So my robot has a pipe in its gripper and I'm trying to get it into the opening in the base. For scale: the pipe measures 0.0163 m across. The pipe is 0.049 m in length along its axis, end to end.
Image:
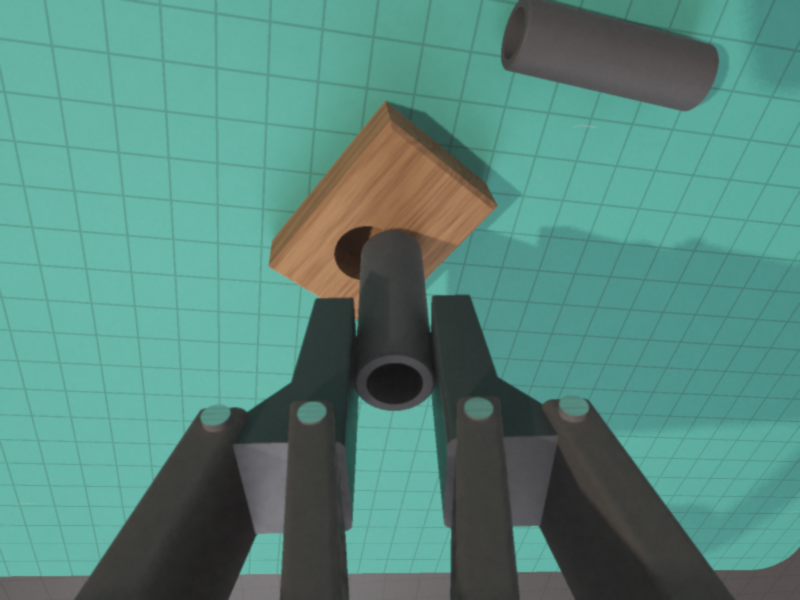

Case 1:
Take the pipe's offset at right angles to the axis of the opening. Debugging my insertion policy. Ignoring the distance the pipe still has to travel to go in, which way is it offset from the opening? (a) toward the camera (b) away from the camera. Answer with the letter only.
b
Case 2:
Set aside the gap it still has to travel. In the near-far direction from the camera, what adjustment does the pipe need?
Move it nearer the camera.
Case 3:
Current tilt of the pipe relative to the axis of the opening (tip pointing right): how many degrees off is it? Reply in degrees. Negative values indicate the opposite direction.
4.6
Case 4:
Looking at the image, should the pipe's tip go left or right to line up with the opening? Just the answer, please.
Left
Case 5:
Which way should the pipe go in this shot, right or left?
It should go left.
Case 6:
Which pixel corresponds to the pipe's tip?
(391, 257)
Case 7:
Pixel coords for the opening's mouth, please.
(366, 254)
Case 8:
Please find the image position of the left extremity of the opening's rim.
(334, 258)
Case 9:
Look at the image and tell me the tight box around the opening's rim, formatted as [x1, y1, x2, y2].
[334, 225, 397, 280]
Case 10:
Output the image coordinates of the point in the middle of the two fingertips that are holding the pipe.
(393, 340)
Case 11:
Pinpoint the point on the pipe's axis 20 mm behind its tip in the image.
(392, 301)
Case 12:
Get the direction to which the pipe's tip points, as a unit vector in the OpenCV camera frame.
[-0.02, -0.58, 0.81]
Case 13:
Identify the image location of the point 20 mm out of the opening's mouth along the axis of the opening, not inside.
(370, 297)
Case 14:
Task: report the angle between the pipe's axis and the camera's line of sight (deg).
31.5°
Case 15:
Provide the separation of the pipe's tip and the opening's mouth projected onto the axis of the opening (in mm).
2.0 mm
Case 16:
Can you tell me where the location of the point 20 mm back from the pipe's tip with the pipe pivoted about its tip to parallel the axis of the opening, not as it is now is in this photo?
(399, 300)
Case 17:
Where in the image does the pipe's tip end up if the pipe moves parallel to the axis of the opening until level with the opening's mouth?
(391, 253)
